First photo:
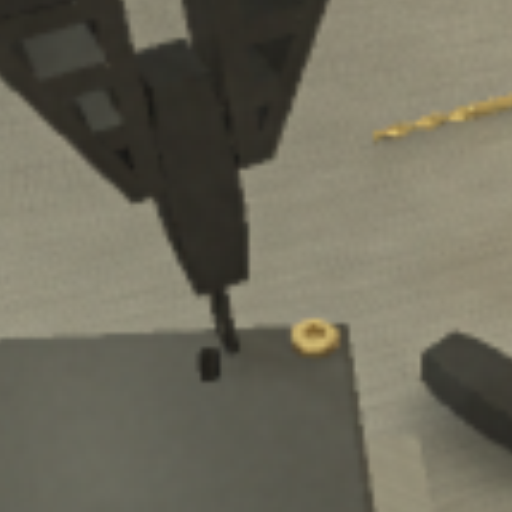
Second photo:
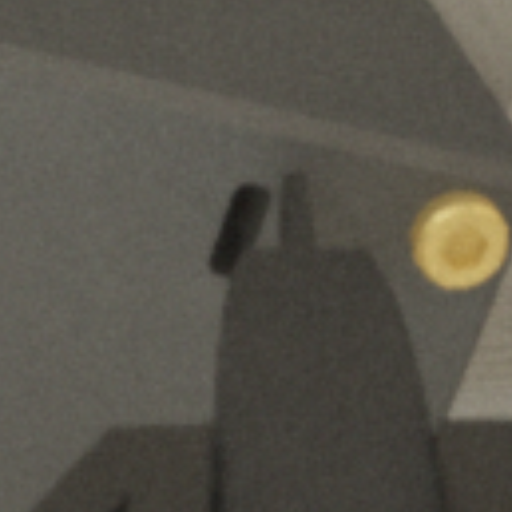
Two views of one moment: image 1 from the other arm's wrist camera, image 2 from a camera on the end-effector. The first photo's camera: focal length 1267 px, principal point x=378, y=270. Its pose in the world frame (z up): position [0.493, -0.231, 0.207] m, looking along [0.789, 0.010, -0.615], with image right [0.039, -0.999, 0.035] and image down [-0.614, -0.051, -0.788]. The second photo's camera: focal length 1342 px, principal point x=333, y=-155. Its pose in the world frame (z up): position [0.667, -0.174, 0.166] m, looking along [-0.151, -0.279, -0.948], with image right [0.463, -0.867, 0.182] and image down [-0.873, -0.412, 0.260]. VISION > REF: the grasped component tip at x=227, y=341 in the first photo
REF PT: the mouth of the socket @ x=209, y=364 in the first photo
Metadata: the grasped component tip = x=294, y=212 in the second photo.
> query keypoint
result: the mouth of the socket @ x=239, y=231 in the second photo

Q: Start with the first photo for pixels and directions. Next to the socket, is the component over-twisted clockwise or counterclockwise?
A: counterclockwise
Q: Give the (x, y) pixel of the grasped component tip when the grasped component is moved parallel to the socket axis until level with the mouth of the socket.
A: x=228, y=349
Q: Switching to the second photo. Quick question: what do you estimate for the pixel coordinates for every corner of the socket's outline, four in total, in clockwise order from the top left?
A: x=237, y=181, x=275, y=189, x=242, y=280, x=204, y=272
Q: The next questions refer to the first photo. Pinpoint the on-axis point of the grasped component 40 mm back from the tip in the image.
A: x=175, y=100
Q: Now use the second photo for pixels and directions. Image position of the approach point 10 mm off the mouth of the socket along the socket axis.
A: x=258, y=317
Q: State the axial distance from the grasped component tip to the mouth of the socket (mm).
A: 1.5 mm
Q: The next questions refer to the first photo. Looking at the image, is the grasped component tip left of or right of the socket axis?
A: Right
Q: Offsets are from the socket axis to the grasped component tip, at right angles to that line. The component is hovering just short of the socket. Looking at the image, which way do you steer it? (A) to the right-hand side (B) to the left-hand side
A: B
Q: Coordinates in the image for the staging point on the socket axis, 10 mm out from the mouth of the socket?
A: x=206, y=309
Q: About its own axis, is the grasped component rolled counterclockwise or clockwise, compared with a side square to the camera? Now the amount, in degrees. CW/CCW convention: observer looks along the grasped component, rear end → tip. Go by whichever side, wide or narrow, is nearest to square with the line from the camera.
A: Hard to tell from this view: probably between 5 degrees counterclockwise and 43 degrees counterclockwise. I'd look again from closer, or from another side.
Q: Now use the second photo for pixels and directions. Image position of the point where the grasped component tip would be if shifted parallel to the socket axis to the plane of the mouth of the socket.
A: x=290, y=201
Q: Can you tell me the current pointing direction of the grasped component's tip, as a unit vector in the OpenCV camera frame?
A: [-0.07, -0.22, 0.97]
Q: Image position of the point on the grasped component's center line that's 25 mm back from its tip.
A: x=313, y=459
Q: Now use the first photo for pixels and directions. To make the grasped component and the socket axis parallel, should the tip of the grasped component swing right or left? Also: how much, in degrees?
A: Left, 7 degrees
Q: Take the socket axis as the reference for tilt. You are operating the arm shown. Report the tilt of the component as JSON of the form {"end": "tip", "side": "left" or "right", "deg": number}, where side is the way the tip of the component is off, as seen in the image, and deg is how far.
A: {"end": "tip", "side": "right", "deg": 7}
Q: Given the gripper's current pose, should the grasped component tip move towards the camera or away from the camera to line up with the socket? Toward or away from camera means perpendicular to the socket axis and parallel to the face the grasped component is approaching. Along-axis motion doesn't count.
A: Towards
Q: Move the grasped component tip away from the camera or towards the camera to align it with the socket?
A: Towards
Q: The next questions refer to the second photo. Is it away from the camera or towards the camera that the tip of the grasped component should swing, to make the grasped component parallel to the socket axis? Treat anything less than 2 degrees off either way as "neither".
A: Towards
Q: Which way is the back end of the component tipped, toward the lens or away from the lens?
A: Toward the lens
